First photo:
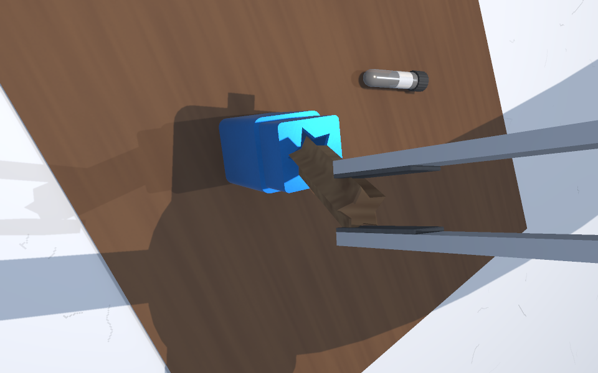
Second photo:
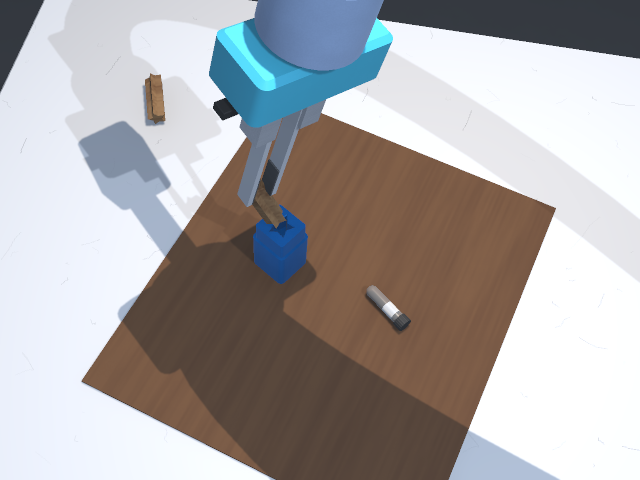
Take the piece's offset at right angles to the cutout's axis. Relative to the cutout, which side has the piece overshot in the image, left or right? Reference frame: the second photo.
Left
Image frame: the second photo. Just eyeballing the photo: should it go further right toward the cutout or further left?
It should go further right.
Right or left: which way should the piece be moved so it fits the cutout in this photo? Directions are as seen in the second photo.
right
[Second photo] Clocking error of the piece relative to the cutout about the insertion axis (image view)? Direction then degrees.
CW 10.8 deg
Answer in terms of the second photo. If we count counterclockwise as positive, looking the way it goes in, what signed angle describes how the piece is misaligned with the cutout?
-10.8°
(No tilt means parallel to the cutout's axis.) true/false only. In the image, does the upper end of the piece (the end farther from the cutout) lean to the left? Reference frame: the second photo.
true
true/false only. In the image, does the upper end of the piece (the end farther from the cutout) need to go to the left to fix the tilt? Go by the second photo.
false
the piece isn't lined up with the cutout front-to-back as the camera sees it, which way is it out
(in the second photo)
back, away from the camera
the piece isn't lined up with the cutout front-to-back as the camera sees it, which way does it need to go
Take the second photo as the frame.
forward, toward the camera
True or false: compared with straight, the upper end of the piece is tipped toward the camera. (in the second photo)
True
